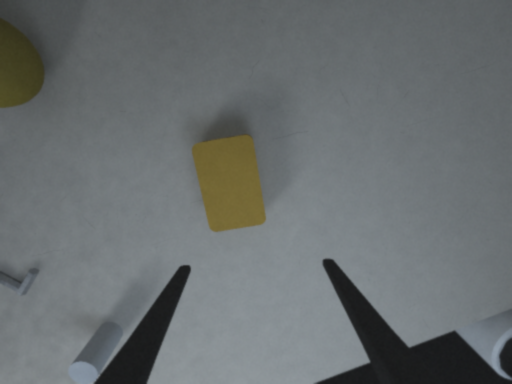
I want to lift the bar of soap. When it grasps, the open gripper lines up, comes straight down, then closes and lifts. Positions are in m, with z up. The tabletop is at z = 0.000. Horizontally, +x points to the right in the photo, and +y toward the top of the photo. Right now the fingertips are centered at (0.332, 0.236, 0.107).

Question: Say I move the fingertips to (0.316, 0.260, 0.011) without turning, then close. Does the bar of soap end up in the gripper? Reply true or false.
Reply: true
